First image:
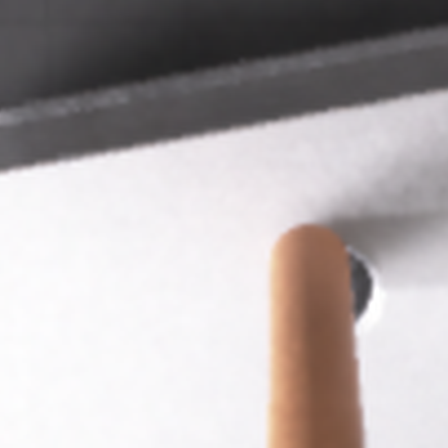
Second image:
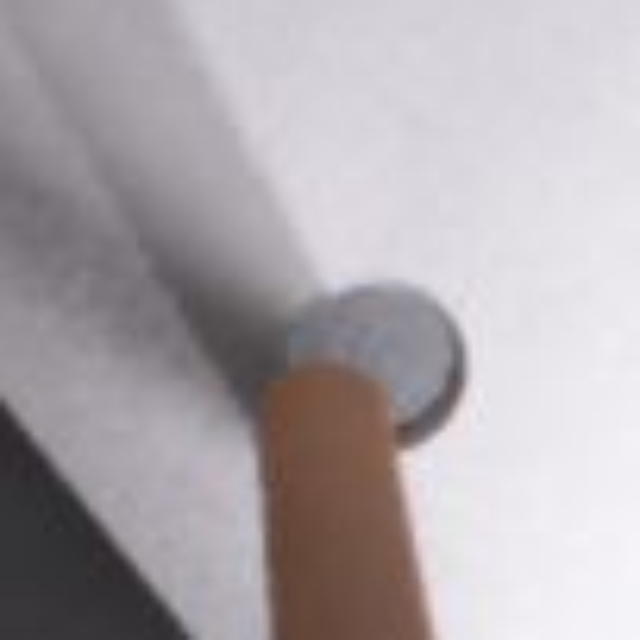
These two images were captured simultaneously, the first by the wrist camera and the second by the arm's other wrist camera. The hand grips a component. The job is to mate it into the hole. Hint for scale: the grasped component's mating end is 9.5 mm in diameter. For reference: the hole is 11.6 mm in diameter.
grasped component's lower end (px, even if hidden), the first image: (308, 259)
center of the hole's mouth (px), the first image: (326, 295)
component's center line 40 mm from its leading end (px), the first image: (314, 410)
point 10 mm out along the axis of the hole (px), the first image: (328, 327)
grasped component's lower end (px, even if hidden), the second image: (322, 420)
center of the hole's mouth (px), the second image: (371, 368)
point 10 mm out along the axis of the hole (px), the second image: (378, 424)
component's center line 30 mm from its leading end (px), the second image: (348, 609)
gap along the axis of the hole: 0 mm
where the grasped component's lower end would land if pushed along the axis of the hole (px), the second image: (321, 419)
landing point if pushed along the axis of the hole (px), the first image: (308, 259)

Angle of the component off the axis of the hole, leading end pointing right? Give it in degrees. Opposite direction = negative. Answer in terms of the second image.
-1

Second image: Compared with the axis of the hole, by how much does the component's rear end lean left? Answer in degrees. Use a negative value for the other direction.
-1

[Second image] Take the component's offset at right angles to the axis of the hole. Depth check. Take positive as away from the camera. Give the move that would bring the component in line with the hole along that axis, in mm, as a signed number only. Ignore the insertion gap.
-4

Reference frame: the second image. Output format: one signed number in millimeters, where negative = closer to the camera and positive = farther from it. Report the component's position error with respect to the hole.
4

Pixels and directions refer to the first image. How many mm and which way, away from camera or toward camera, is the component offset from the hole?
5 mm toward the camera.

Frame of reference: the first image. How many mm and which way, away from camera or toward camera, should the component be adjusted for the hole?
5 mm away from the camera.
